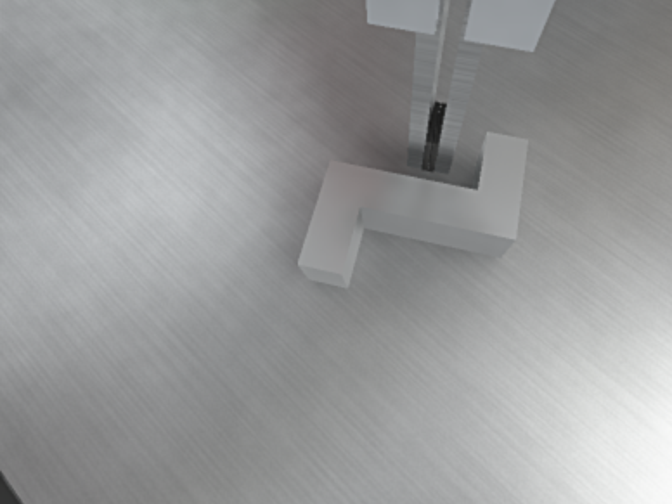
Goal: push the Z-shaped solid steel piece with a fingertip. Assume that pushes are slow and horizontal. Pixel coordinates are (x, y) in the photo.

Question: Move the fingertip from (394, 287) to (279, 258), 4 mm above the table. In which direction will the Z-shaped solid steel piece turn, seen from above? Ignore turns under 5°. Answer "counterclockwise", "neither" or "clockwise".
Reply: clockwise
